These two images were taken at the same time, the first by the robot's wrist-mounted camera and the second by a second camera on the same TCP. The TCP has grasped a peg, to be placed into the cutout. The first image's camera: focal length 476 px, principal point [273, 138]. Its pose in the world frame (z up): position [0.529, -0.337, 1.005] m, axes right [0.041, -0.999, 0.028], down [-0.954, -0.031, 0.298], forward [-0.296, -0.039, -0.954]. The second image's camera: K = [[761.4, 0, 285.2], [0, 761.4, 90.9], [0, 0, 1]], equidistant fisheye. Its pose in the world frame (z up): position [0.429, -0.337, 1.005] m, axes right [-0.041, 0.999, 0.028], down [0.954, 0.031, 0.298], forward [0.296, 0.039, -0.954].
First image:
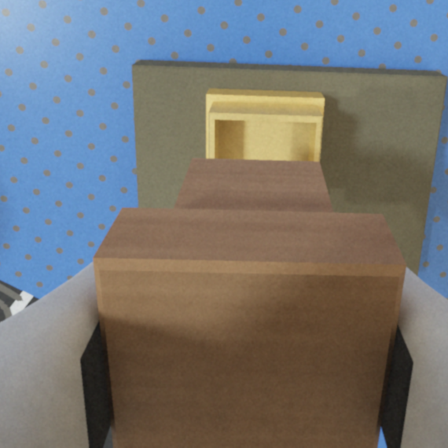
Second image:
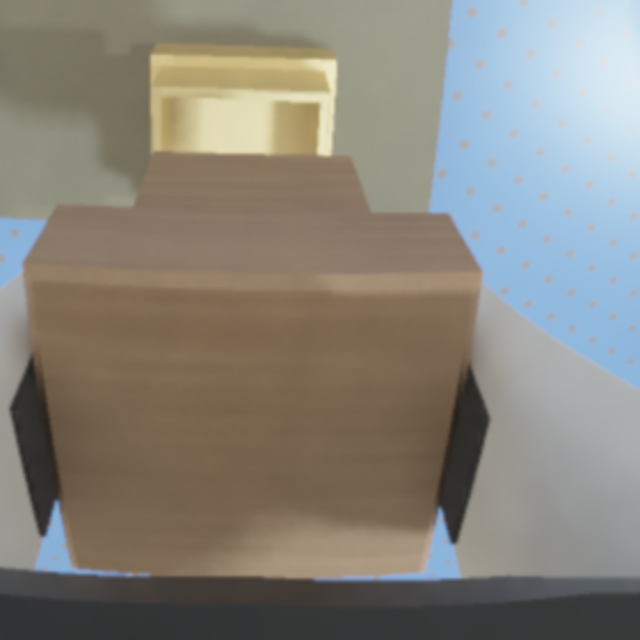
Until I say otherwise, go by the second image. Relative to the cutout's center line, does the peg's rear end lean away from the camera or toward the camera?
Toward
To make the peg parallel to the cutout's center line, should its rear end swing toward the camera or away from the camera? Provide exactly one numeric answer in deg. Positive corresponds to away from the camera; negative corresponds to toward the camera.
3
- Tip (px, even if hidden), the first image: [254, 214]
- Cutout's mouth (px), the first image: [264, 168]
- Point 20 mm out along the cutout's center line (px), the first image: [264, 199]
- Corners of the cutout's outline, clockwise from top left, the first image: [214, 119], [316, 122], [310, 214], [214, 212]
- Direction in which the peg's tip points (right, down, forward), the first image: [-0.02, -0.34, 0.94]
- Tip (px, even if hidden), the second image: [250, 240]
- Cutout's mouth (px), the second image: [239, 173]
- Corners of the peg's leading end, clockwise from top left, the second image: [158, 153], [345, 157], [334, 317], [163, 314]
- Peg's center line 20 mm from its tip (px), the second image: [250, 312]
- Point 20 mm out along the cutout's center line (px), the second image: [235, 226]
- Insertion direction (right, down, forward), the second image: [-0.03, -0.30, 0.95]
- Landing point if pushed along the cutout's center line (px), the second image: [252, 169]
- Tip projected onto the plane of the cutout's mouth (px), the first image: [255, 171]
